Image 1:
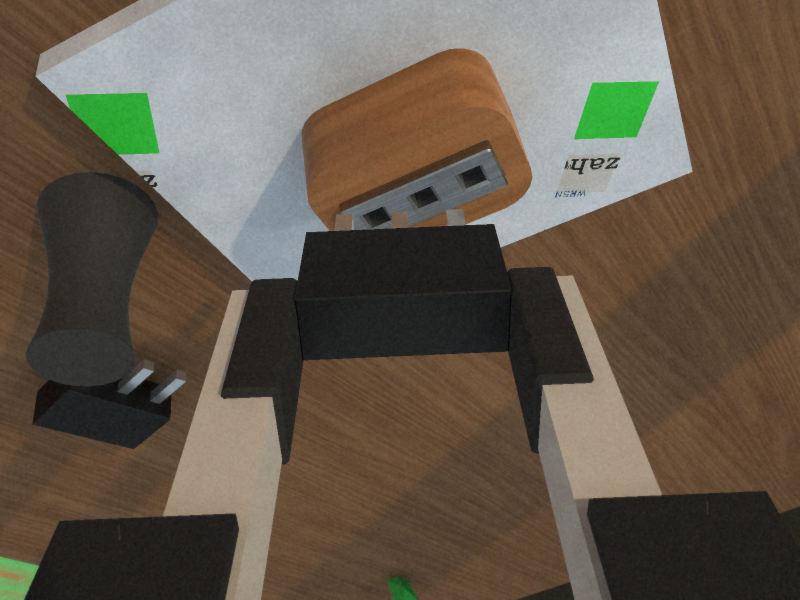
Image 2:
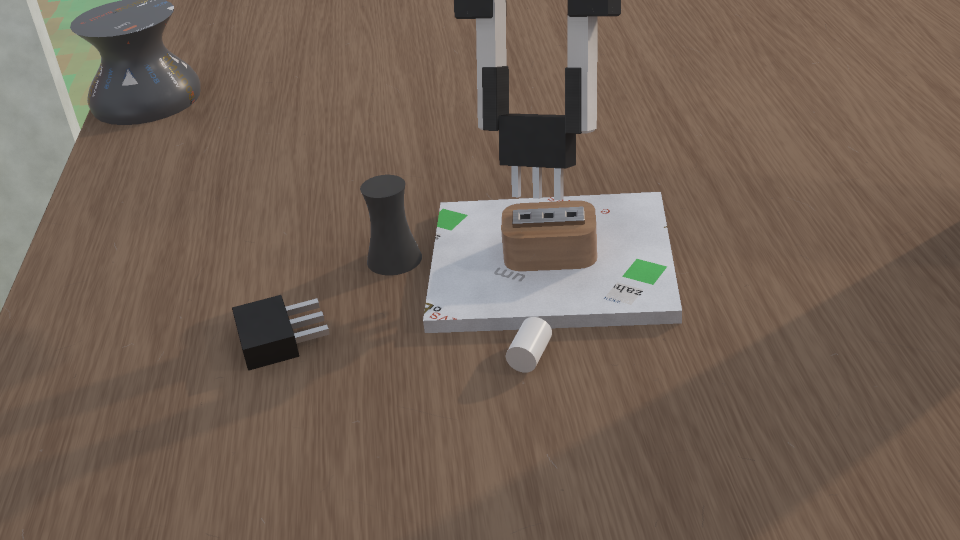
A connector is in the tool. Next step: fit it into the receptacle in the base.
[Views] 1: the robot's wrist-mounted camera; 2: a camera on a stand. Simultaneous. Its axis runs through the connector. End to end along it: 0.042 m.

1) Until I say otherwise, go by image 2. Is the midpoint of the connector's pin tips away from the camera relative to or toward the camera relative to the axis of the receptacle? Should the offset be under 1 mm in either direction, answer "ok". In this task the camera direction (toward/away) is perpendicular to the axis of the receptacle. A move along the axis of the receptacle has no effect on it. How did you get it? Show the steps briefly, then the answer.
Image 2: leading end at (537, 198), receptacle at (548, 214)
Image 1: leading end at (399, 219), receptacle at (424, 199)
Let g be the gap along the axis, d the offset away from image 2's camera, and s the offset to the right in image 2
s ≈ -5.0 mm
In image 2 it looks 8.8 mm out along the axis: 0.85 g + 0.53 d = 8.8
In image 1 it looks 2.9 mm out along the axis: 0.73 g - 0.66 d - 0.19 s = 2.9
Solving: g = 7.2 mm, d = 5.0 mm
So: away
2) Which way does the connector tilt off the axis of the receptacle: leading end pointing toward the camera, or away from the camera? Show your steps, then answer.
If it were straight, the connector would be seen about 59° from end-on
It's seen about 81° from end-on
Its tail end leans 81 - 59 = 22° away from the camera, so its leading end points toward the camera
So: toward
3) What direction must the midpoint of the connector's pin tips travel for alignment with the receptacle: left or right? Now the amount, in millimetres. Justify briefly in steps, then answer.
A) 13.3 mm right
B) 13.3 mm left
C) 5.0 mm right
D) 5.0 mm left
Leading end at (537, 198), receptacle at (548, 214)
Gap along the axis ≈ 7.3 mm
Pushed straight in, it lands at (538, 210)
Its miss has a component of 9.7 px left
Scale that way ≈ 1.94 px/mm
Offset = 9.7 / 1.94 = 5.0 mm
So: C
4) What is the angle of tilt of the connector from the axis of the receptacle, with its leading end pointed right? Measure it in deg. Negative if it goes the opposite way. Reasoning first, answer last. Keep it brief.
Leading end at (537, 198)
30 mm back along its center line: (537, 139)
If it were straight, that would be at (534, 146)
The difference has a component of 3.4 px right
At about 1.99 px/mm, that's 3.4 / 1.99 = 1.7 mm
Its tail end leans asin(1.7 / 30) = 3° that way, so its leading end points left
So: -3
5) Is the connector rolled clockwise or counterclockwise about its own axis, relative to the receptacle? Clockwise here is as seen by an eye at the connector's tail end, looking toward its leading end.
clockwise
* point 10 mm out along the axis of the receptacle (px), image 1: (431, 232)
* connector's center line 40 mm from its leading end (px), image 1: (404, 319)
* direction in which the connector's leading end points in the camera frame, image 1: [-0.02, -0.53, 0.85]
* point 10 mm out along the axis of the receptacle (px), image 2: (547, 197)
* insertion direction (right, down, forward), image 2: [0.09, 0.82, 0.57]
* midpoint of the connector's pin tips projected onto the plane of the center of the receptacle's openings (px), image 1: (395, 195)
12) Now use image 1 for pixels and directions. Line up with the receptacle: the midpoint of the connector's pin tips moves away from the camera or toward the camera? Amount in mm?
away, 3.3 mm
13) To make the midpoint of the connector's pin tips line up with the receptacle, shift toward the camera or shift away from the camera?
away
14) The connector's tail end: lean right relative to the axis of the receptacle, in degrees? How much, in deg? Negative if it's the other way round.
-3
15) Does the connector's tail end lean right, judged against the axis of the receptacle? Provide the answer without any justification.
no
